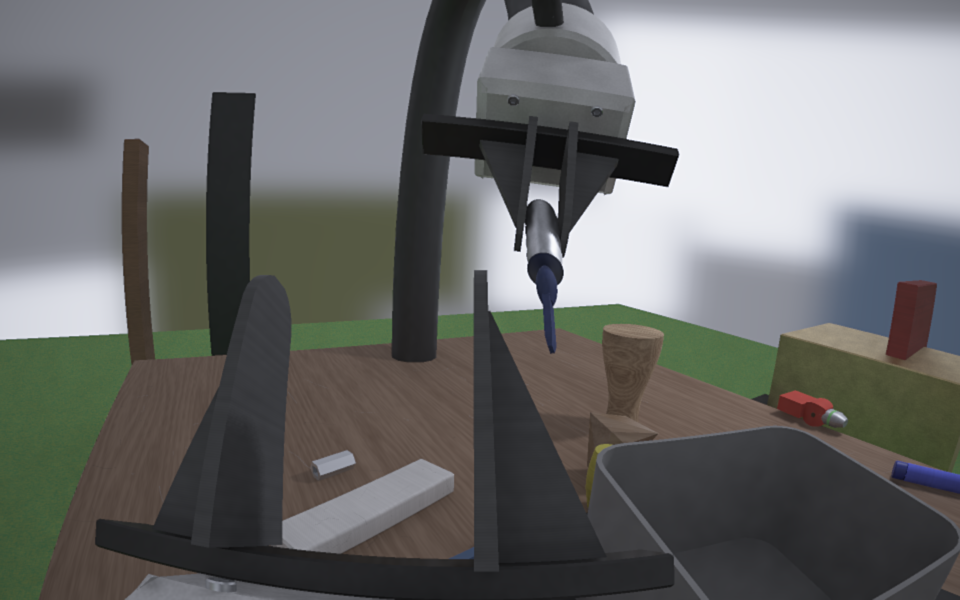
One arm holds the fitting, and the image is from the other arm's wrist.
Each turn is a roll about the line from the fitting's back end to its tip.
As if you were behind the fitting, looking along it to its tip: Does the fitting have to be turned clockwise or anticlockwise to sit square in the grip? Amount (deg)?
anticlockwise, 19 deg
